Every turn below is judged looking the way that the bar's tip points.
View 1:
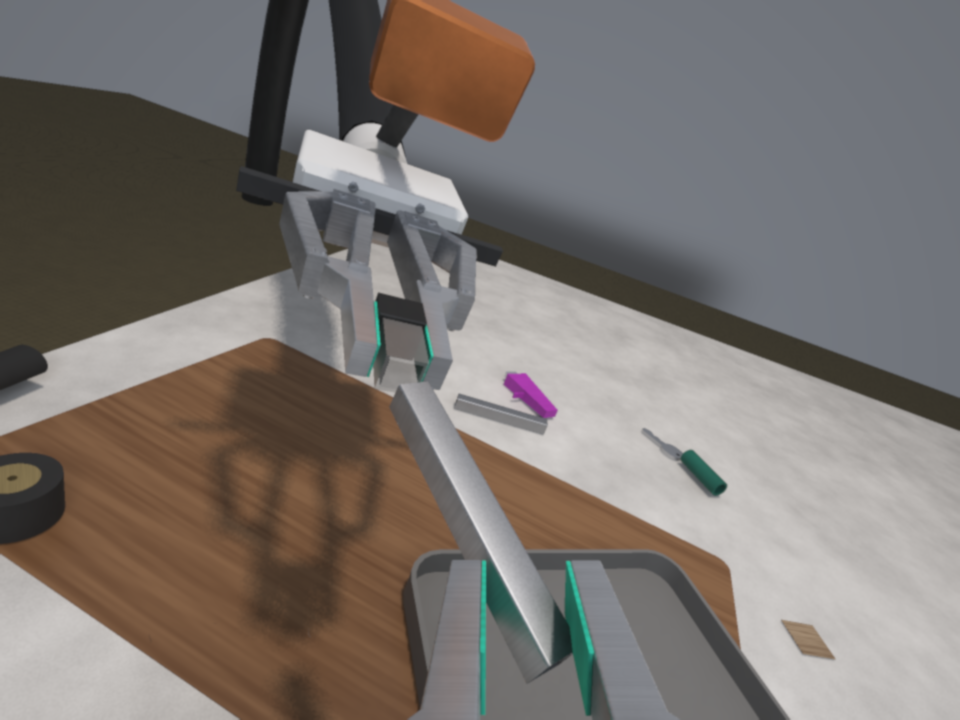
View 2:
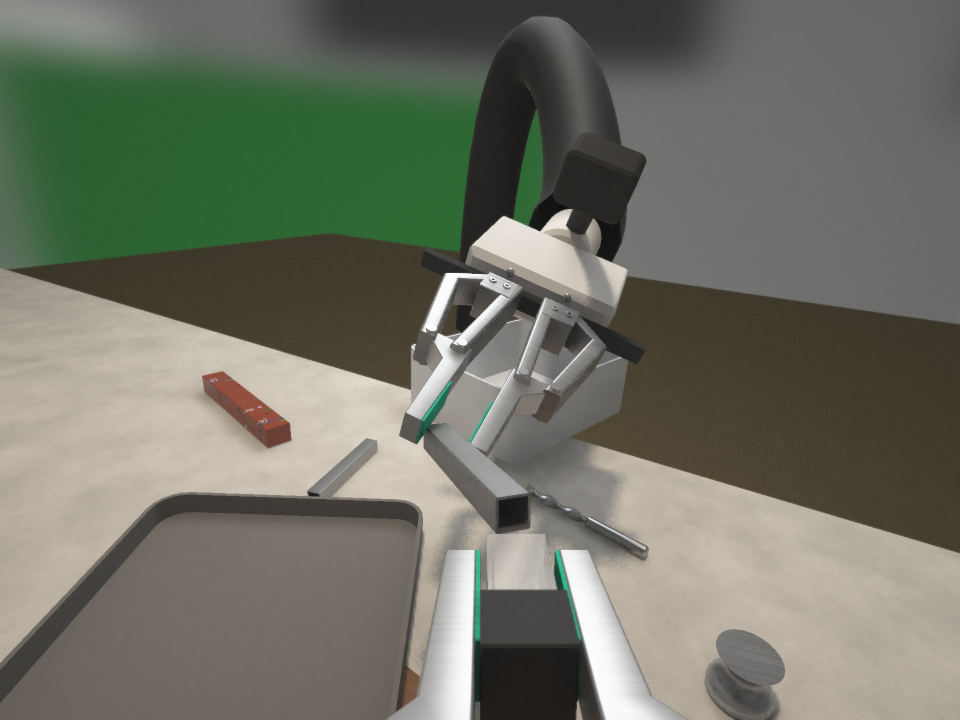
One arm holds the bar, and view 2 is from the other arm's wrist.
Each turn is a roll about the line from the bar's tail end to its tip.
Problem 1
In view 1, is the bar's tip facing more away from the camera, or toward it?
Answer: away
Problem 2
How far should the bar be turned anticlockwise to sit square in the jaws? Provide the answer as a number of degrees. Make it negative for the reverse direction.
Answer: 27
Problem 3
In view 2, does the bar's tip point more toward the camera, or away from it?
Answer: toward
